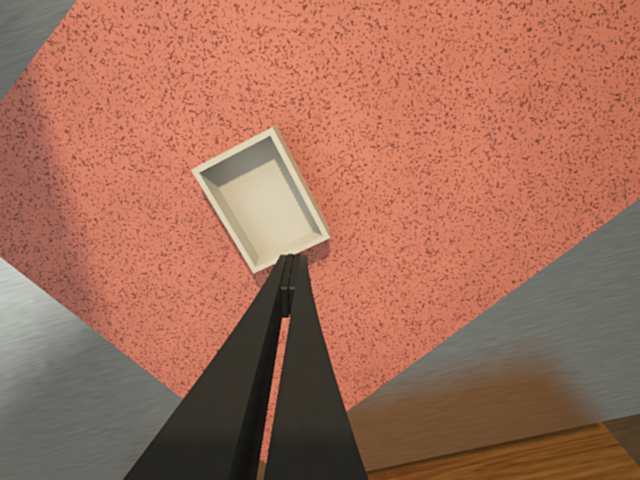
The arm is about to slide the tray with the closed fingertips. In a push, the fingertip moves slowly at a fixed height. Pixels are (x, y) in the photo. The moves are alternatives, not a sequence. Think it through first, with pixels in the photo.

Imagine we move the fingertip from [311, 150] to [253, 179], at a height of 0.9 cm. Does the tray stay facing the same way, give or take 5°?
Center of mass: [265, 199]
Looking along the push, its line passes 1.8 cm right of the center of mass.
Pushing on the right turns it counterclockwise.
Answer: No

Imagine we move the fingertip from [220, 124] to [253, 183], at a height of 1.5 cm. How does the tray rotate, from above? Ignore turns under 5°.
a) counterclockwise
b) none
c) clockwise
Center of mass: [265, 199]
The line of the push goes through the center of mass.
That leaves almost no lever to turn it.
Answer: b

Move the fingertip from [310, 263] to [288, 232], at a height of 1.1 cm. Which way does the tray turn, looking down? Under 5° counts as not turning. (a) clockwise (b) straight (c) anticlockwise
Center of mass: [265, 199]
Looking along the push, its line passes 0.1 cm right of the center of mass.
That leaves almost no lever to turn it.
Answer: b
